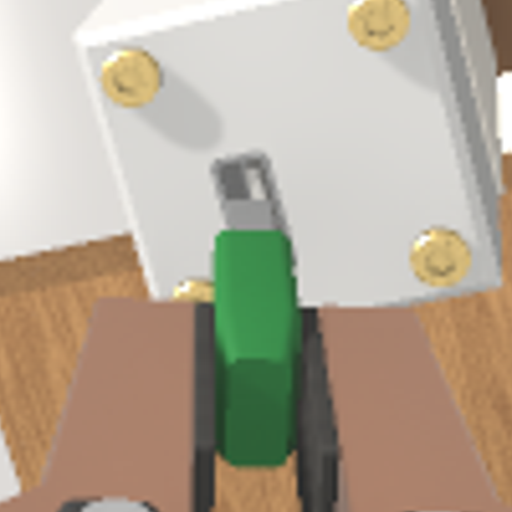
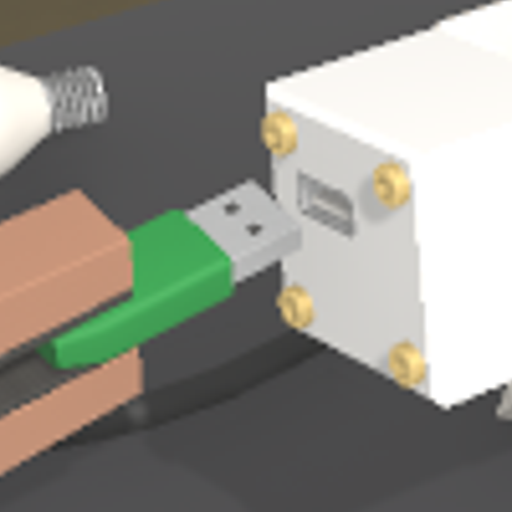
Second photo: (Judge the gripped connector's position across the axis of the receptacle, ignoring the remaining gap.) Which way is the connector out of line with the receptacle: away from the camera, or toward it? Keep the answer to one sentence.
It is out of line away from the camera.
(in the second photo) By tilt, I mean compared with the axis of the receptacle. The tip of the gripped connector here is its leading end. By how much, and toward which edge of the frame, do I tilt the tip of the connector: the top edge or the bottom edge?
7° toward the bottom edge
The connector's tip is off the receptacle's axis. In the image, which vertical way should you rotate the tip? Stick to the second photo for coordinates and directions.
Down
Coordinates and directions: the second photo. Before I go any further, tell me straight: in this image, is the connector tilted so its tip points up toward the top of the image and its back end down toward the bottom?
Yes
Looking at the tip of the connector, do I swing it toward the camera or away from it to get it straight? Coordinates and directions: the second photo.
Away
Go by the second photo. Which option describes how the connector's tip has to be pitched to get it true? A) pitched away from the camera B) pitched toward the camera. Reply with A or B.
A
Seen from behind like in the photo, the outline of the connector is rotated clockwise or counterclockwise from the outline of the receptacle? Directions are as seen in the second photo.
clockwise
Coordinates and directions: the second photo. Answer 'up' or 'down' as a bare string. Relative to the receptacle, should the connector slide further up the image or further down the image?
down
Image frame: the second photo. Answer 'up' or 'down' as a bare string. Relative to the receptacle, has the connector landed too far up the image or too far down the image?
up
